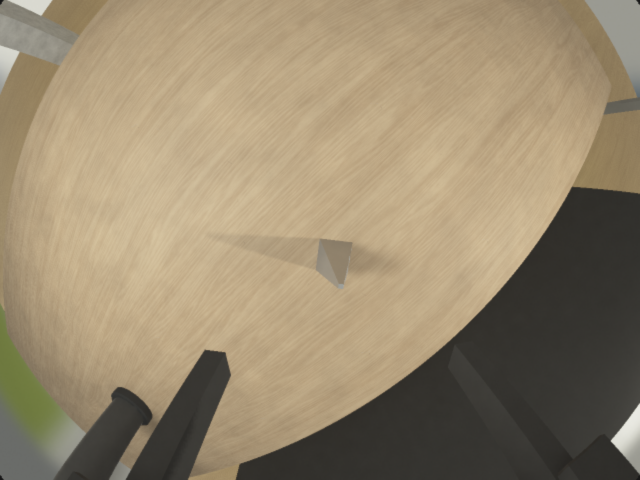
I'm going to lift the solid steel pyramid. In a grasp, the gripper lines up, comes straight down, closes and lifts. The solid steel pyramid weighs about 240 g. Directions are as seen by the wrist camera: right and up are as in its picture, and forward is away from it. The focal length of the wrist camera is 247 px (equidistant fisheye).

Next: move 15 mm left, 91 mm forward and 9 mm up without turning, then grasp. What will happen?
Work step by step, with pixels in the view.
Open fingertips: [250, 294] and [375, 294]
Their height above the table: 64 mm
Way in: clear.
Between the pads: nothing. They close 2 mm to the side of it.
Answer: The fingers miss it, and close on air.
